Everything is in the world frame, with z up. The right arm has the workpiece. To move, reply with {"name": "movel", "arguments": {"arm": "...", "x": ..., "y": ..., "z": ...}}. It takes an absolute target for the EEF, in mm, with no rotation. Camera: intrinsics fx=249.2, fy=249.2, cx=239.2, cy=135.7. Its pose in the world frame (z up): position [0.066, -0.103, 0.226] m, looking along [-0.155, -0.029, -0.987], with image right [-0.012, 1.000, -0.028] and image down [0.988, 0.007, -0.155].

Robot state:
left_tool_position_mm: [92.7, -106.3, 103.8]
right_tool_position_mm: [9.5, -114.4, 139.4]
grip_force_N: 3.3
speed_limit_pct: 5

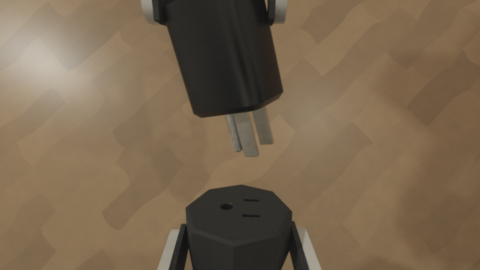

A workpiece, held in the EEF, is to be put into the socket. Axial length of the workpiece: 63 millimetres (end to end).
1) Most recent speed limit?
5%
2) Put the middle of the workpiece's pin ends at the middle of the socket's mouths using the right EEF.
{"name": "movel", "arguments": {"arm": "right", "x": 33.9, "y": -118.6, "z": 131.0}}
